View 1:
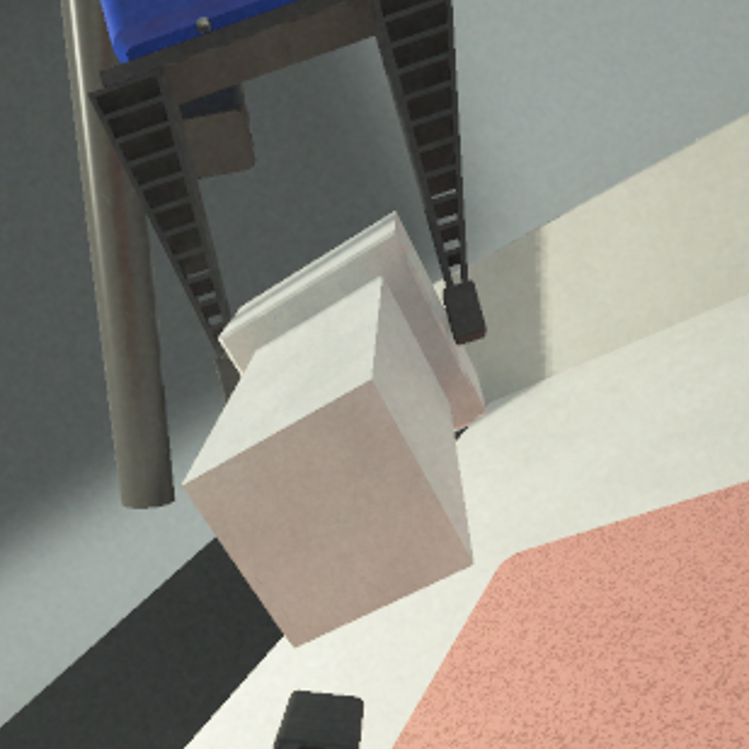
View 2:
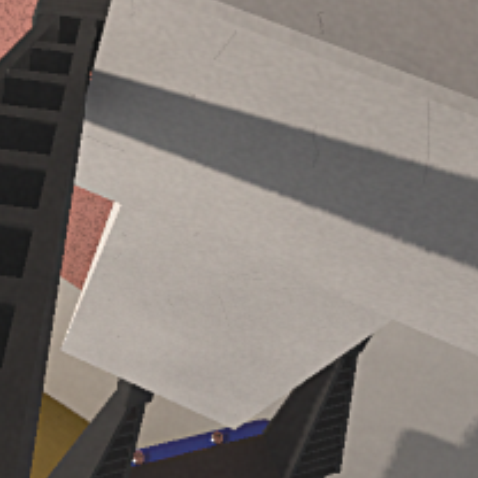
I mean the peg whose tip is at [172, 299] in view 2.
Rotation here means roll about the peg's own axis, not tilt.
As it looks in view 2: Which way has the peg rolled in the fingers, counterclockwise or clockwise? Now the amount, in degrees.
clockwise, 14 degrees
